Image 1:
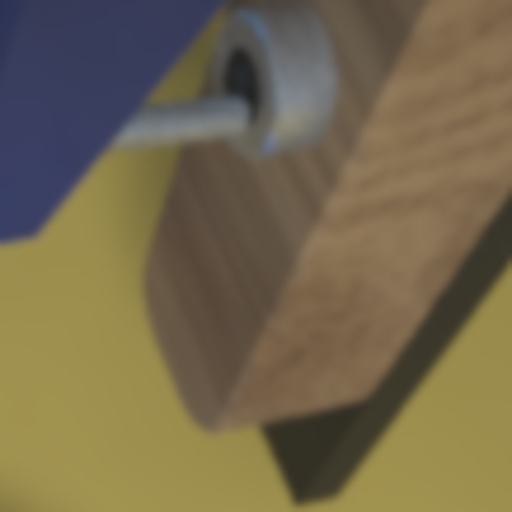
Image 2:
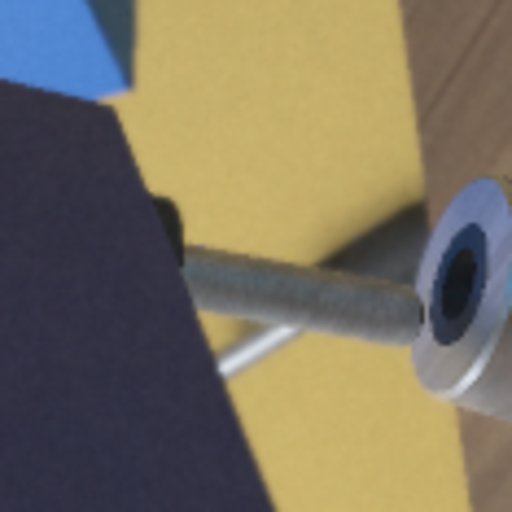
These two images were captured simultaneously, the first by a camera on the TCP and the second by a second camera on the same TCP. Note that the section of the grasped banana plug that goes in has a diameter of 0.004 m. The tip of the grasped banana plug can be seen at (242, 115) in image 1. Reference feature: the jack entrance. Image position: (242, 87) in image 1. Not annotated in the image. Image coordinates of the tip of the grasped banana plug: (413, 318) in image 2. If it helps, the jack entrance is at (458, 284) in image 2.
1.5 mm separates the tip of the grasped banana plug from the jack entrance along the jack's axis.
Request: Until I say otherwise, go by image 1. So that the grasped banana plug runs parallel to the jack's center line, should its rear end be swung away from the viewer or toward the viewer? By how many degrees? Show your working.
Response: If it were straight, the grasped banana plug would be seen about 66° from end-on
It's seen about 59° from end-on
Its rear end leans 66 - 59 = 7° toward the viewer, so its tip points away from the viewer
Answer: 7° away
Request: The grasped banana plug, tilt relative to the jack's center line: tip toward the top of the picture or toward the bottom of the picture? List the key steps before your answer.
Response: Tip at (242, 115)
10 mm back along its center line: (148, 126)
If it were straight, that would be at (144, 137)
The difference has a component of 10.7 px toward the top of the picture
At about 10.44 px/mm, that's 10.7 / 10.44 = 1.0 mm
Its rear end leans asin(1.0 / 10) = 6° that way, so its tip points toward the bottom of the picture
Answer: down
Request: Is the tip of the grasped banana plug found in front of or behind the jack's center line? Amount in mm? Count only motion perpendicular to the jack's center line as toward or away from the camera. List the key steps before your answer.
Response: Image 1: tip at (242, 115), jack at (242, 87)
Image 2: tip at (413, 318), jack at (458, 284)
Let g be the gap along the axis, d the offset away from image 1's camera, and s the offset downward in image 1
s ≈ 2.6 mm
In image 1 it looks 0.3 mm out along the axis: 0.91 g + 0.41 d = 0.3
In image 2 it looks 2.9 mm across the axis (down is positive): -0.98 d + 0.18 s = 2.9
Solving: g = 1.4 mm, d = -2.5 mm
Answer: 2.5 mm in front
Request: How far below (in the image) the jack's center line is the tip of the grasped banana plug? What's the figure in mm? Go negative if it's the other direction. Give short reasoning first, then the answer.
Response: Tip at (242, 115), jack at (242, 87)
Gap along the axis ≈ 1.5 mm
Pushed straight in, it lands at (256, 112)
Its miss has a component of 27.1 px toward the bottom of the picture
Scale that way ≈ 10.33 px/mm
Offset = 27.1 / 10.33 = 2.6 mm
Answer: +2.6
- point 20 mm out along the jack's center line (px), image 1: (49, 132)
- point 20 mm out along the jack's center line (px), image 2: (163, 194)
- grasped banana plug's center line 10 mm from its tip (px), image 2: (271, 291)
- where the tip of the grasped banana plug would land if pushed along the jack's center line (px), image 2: (434, 324)
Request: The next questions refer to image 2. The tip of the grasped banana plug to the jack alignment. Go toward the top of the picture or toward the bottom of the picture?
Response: up
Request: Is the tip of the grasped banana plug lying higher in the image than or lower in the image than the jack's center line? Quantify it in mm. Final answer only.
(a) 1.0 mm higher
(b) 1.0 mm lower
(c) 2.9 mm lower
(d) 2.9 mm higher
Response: c
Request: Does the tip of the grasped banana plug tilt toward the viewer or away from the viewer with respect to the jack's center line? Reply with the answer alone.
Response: away
